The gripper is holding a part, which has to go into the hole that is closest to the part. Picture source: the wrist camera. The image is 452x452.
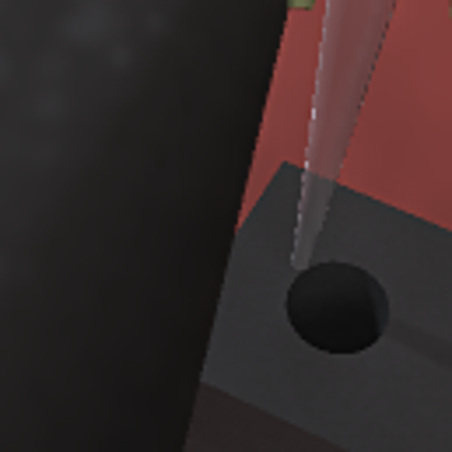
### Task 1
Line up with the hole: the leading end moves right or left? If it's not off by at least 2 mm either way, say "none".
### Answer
right

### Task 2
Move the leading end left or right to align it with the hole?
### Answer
right

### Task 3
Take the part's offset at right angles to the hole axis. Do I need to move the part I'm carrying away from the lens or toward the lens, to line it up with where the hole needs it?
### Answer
I need to move it toward the lens.

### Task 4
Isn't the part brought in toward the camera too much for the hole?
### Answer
No

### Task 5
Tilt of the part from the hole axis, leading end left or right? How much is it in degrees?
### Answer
0°
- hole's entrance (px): [338, 305]
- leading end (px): [300, 263]
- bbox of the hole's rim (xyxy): [286, 261, 389, 354]
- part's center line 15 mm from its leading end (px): [329, 139]
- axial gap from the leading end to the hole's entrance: 2 mm
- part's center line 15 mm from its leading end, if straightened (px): [329, 139]
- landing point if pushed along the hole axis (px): [296, 280]
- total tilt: 0°
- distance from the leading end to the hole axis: 5 mm
